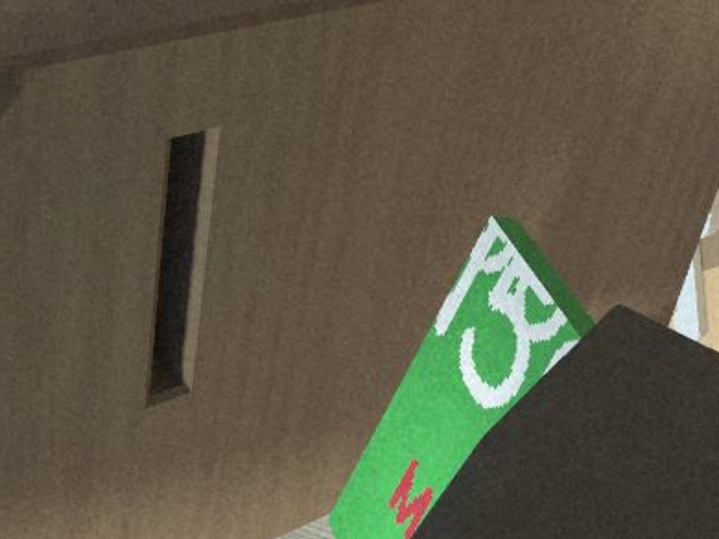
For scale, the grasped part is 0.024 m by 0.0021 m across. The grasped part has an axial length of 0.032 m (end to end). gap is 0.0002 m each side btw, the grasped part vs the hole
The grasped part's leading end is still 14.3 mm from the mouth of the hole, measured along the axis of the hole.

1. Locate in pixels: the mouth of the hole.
x=180, y=276
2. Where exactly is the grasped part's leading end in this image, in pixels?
x=419, y=369
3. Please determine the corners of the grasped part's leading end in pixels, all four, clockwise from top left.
x=489, y=213, x=515, y=217, x=353, y=517, x=326, y=517
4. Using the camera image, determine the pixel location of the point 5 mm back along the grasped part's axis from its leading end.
x=450, y=424
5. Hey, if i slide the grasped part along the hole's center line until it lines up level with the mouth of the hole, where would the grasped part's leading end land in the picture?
x=325, y=223
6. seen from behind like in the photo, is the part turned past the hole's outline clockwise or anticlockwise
clockwise
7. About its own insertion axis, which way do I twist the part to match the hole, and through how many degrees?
Counterclockwise, through 22.3 degrees.
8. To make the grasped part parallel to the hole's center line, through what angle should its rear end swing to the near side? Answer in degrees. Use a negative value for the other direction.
-10.6
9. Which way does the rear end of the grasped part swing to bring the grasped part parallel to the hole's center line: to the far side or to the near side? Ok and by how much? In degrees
far side, 10.6°
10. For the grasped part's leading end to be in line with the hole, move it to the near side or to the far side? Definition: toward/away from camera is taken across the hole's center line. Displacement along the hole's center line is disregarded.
near side
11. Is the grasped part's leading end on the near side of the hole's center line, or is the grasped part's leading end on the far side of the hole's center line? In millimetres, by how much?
far side, 3.6 mm
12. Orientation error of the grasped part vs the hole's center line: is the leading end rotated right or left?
right
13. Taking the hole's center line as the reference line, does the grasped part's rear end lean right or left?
left
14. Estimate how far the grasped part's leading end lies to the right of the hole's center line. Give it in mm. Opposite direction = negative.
9.9
